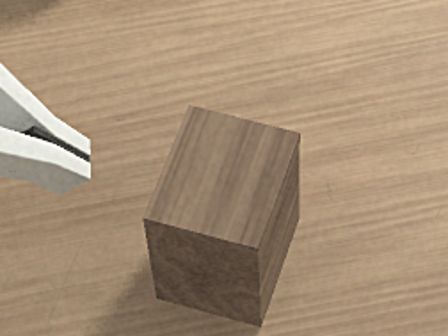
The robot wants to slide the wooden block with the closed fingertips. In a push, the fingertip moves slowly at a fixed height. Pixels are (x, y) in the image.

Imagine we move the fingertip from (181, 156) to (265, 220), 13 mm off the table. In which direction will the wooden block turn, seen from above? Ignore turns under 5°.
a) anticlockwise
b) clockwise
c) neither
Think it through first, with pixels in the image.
In the image, it goes mostly right.
The center of mass is at (225, 218). Projected to the push's height, it's at (227, 244).
The push's line passes above the center of mass.
Pushing right, above the center of mass, turns it clockwise.
Answer: b
